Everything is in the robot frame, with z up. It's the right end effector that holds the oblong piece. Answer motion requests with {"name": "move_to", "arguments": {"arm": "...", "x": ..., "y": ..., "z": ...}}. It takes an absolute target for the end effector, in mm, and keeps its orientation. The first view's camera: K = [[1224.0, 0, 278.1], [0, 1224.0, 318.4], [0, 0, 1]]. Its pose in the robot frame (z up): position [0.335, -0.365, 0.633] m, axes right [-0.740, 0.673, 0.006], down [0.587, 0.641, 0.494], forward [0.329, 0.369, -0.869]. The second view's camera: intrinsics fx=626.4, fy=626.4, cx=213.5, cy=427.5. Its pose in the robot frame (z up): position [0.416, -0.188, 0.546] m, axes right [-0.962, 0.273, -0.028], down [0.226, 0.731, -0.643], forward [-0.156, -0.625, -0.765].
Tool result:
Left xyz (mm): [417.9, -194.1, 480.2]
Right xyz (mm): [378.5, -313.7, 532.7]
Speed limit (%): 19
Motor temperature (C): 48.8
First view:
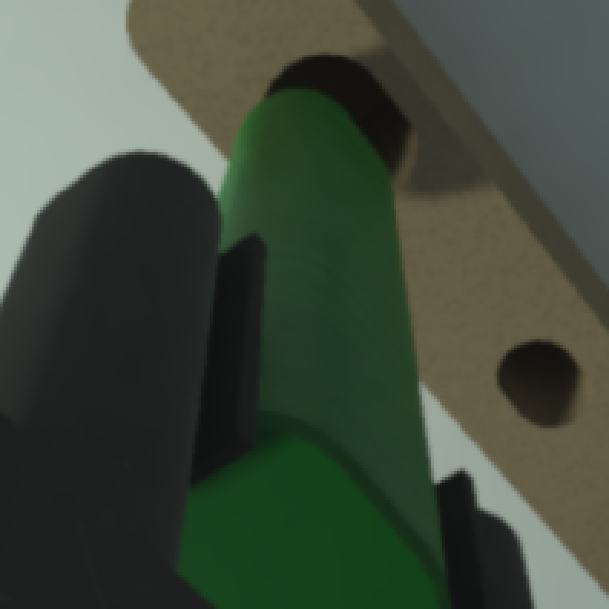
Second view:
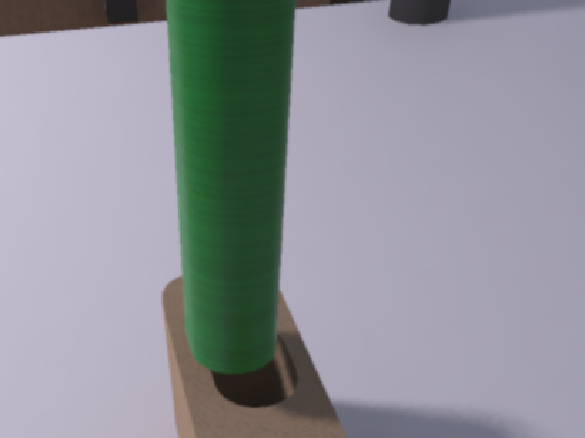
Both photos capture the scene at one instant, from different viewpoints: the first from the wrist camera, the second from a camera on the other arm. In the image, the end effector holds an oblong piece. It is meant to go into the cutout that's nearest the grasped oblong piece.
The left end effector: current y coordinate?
-194.1
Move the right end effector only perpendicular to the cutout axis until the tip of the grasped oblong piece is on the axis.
{"name": "move_to", "arguments": {"arm": "right", "x": 373.0, "y": -312.7, "z": 532.7}}
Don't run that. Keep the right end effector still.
{"name": "move_to", "arguments": {"arm": "right", "x": 378.5, "y": -313.7, "z": 532.7}}
